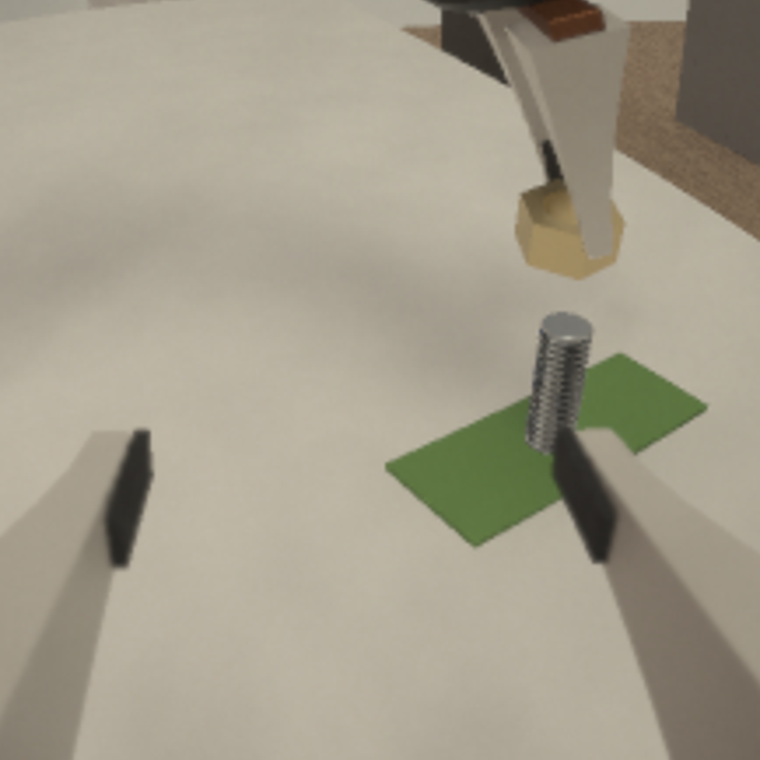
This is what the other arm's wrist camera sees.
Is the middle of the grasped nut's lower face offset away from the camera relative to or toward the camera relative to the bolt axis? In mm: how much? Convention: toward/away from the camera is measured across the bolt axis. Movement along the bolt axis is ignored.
Unclear from this view: somewhere between 5.0 mm toward and 6.0 mm away. I'd look again from closer, or from another side.
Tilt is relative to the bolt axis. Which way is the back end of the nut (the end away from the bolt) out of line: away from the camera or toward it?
Toward it
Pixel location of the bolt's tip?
(567, 325)
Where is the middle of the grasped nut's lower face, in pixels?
(564, 248)
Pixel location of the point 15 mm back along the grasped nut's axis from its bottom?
(571, 212)
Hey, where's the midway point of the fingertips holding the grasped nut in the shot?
(579, 221)
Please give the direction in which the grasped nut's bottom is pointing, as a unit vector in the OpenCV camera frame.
[0.03, 0.75, 0.67]
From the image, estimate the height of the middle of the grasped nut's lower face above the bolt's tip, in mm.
28.9 mm
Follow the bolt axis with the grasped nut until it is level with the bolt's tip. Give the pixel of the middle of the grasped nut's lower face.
(555, 321)
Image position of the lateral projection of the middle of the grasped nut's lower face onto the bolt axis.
(577, 252)
